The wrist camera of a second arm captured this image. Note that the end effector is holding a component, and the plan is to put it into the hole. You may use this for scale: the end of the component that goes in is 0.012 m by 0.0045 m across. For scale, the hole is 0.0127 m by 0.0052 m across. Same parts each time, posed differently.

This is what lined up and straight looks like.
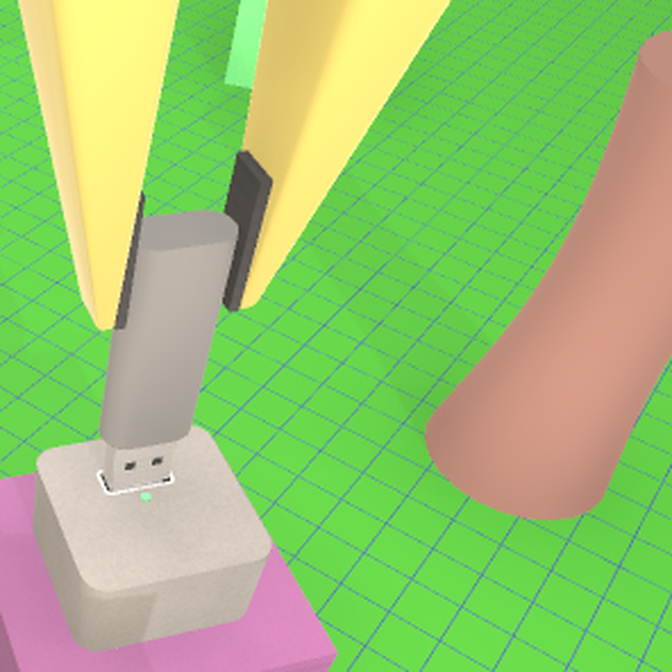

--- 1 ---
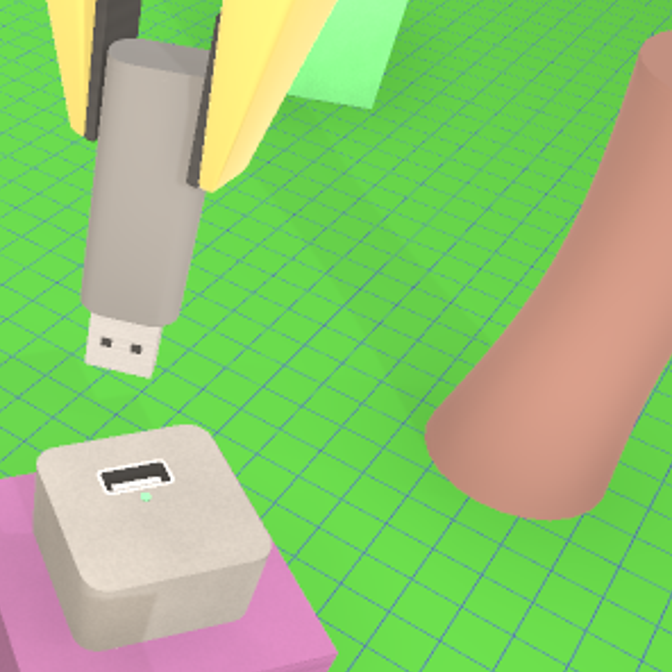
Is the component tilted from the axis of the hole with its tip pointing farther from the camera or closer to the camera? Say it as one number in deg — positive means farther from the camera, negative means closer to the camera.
-1

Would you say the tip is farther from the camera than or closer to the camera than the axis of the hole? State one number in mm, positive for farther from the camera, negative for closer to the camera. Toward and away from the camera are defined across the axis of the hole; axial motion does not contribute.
8

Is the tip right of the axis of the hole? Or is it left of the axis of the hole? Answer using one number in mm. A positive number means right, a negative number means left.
-6

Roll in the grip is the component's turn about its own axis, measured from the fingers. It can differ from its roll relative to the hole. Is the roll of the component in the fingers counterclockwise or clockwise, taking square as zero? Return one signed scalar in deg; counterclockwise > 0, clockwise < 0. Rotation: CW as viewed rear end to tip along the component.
24
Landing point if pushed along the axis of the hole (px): (107, 444)
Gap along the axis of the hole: 20 mm

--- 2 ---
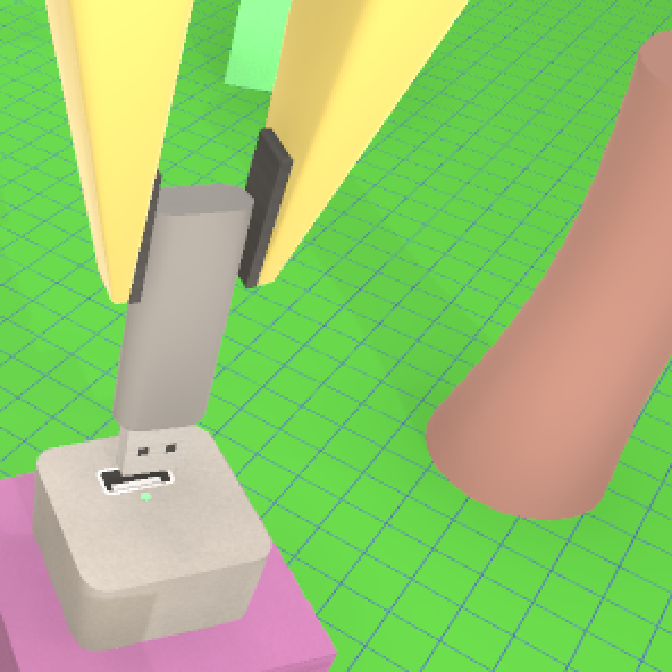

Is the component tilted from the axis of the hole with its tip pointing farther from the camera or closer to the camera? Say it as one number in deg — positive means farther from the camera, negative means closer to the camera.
-5

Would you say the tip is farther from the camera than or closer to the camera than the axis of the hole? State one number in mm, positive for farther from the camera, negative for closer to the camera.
2

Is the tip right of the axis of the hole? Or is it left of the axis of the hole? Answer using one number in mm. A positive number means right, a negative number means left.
2

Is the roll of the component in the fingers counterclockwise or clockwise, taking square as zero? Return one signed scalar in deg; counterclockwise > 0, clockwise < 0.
0
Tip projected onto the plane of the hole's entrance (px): (147, 473)
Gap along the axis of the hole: 2 mm

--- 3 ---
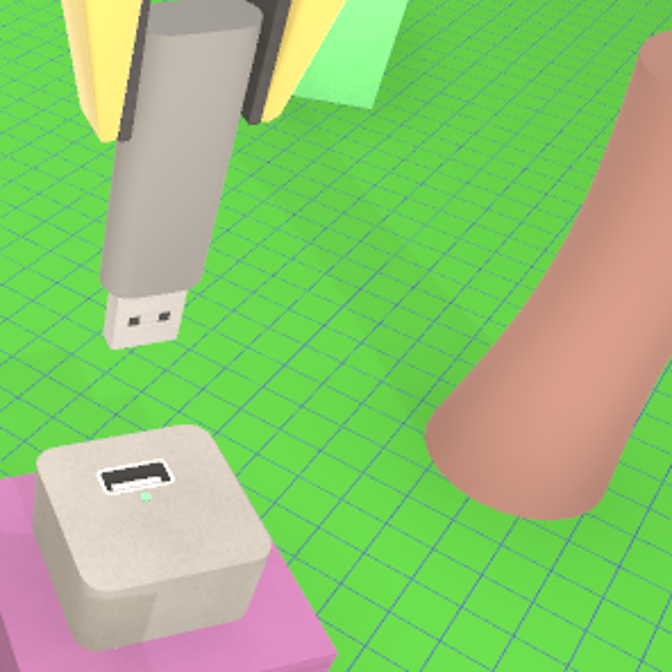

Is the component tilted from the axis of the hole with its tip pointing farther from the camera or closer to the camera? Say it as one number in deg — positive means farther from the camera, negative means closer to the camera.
3

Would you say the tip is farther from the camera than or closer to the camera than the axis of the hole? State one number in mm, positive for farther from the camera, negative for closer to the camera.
7

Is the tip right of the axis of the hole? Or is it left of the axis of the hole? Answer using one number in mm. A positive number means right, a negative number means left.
-4

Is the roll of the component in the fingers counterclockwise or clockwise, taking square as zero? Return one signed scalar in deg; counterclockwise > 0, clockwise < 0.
0
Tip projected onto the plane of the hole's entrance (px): (121, 447)
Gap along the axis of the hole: 27 mm
